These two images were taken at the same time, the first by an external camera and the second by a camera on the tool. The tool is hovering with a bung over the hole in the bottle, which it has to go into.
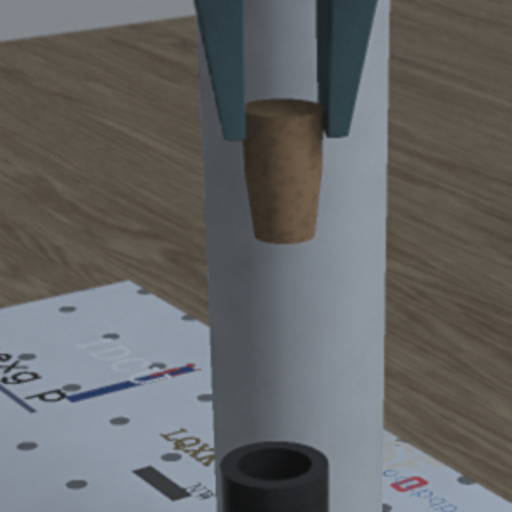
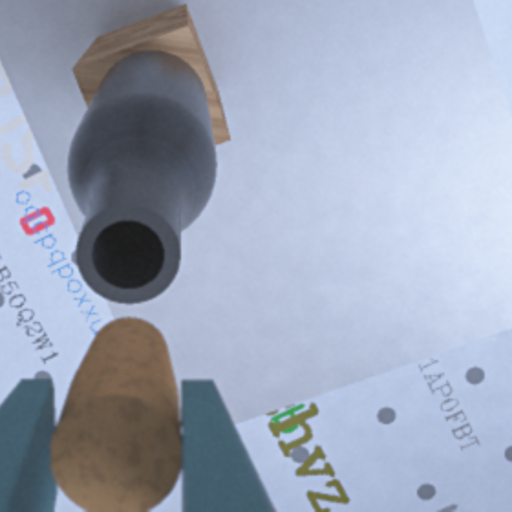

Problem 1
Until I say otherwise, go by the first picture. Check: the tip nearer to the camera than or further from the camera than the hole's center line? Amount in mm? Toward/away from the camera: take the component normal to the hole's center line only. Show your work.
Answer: The first picture: tip at (284, 235), hole at (274, 464)
The second picture: tip at (129, 354), hole at (128, 255)
Let g be the gap along the axis, d the offset away from the first picture's camera, and s the offset to the right in the first picture
s ≈ 2.6 mm
In the first picture it looks 42.0 mm out along the axis: 0.9 g + 0.44 d = 42.0
In the second picture it looks 13.4 mm out along the axis: 0.4 g - 0.92 d - 0.06 s = 13.4
Solving: g = 44.4 mm, d = 4.6 mm
So: 4.6 mm further
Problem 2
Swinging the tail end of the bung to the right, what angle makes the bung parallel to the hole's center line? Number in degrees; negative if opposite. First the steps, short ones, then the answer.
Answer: Tip at (284, 235)
20 mm back along its center line: (282, 127)
If it were straight, that would be at (283, 128)
The difference has a component of 0.4 px to the left
At about 5.6 px/mm, that's 0.4 / 5.6 = 0.1 mm
Its tail end leans asin(0.1 / 20) = 0° that way
So: 0
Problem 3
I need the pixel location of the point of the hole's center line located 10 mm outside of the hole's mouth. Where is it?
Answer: (273, 416)
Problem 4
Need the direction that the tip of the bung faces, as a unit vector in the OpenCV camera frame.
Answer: [-0.02, 0.91, 0.41]
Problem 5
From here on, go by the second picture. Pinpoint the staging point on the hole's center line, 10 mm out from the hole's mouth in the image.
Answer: (124, 276)
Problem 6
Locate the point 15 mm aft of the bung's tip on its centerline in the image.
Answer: (121, 413)
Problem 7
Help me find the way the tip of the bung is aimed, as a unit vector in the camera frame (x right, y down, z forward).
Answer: [0.02, -0.13, 0.99]
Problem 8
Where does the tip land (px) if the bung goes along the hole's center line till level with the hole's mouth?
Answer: (143, 234)
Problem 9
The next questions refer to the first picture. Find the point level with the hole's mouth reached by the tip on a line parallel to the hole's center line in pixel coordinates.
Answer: (288, 453)
